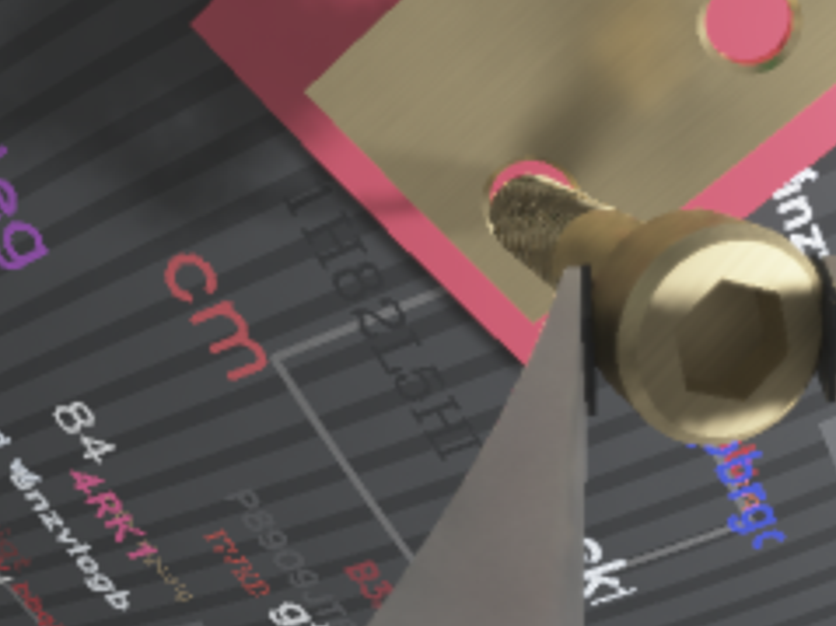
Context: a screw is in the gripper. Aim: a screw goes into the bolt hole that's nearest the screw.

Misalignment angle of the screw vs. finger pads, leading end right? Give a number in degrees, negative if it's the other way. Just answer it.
-18
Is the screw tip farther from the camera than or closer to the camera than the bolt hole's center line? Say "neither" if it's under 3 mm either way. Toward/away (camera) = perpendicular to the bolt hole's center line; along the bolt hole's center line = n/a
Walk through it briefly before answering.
Leading end at (527, 213), bolt hole at (531, 204)
Gap along the axis ≈ 8.5 mm
Pushed straight in, it lands at (529, 200)
Its miss has a component of 2.9 px closer to the camera
Scale that way ≈ 3.73 px/mm
Offset = 2.9 / 3.73 = 0.8 mm
Answer: neither
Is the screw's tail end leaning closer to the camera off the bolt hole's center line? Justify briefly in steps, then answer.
Leading end at (527, 213)
50 mm back along its center line: (588, 251)
If it were straight, that would be at (512, 312)
The difference has a component of 62.9 px closer to the camera
At about 4.62 px/mm, that's 62.9 / 4.62 = 13.6 mm
Its tail end leans asin(13.6 / 50) = 16° that way, so its leading end points farther from the camera
Answer: yes
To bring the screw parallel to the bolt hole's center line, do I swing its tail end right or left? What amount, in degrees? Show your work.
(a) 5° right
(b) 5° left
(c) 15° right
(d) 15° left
Leading end at (527, 213)
50 mm back along its center line: (588, 251)
If it were straight, that would be at (512, 312)
The difference has a component of 65.9 px right
At about 5.18 px/mm, that's 65.9 / 5.18 = 12.7 mm
Its tail end leans asin(12.7 / 50) = 15° that way, so its leading end points left
Answer: d
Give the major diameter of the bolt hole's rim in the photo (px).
85
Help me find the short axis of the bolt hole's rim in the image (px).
78
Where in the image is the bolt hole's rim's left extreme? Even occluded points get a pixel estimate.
(489, 197)
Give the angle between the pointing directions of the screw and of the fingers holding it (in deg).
22
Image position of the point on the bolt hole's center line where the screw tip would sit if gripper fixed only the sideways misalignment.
(529, 217)
